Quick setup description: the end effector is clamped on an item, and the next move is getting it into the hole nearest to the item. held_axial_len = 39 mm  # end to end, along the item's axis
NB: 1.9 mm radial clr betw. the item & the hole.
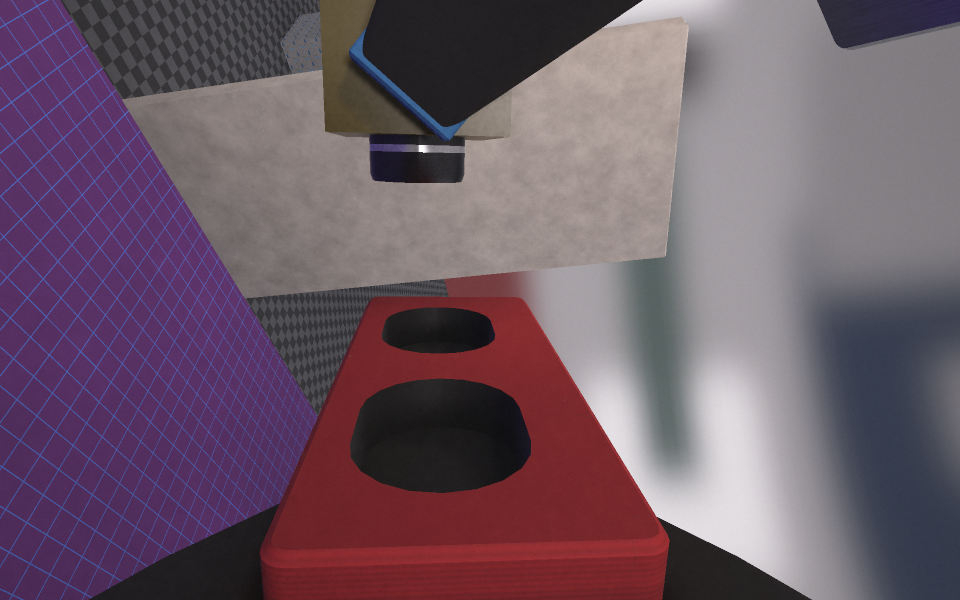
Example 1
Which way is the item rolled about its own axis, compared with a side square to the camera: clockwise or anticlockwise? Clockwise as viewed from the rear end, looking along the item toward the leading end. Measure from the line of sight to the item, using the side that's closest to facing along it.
Anticlockwise
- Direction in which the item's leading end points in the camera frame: [-0.02, 0.97, 0.25]
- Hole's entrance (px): [438, 327]
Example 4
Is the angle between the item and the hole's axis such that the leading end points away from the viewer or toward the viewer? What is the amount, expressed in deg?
0 deg
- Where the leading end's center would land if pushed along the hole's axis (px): [417, 315]
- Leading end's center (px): [417, 179]
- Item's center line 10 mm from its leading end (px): [416, 127]
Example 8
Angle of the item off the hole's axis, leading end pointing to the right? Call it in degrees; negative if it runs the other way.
0
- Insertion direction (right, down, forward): [-0.02, 0.97, 0.25]
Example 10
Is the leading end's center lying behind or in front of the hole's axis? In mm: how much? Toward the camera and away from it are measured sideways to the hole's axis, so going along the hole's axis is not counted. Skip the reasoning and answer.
8 mm behind
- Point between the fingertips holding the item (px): [399, 109]
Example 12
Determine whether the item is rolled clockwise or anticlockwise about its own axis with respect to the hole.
Anticlockwise
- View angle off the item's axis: 87 deg
